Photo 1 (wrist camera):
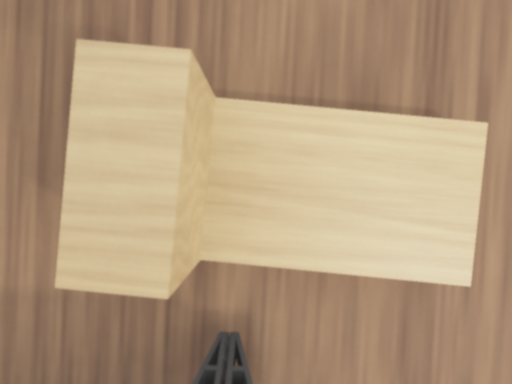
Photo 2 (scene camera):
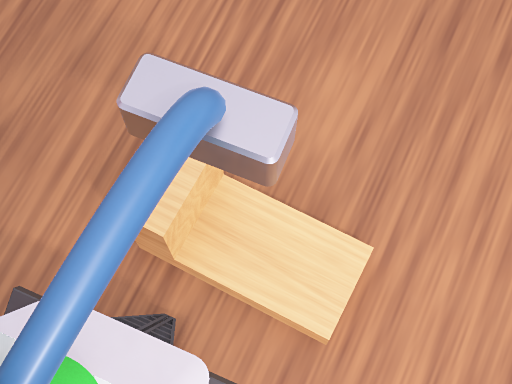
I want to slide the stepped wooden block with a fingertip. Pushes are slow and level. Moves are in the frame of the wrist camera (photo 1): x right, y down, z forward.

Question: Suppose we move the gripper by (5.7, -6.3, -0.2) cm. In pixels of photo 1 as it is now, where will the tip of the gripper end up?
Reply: (392, 161)

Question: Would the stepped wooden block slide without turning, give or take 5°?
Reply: No
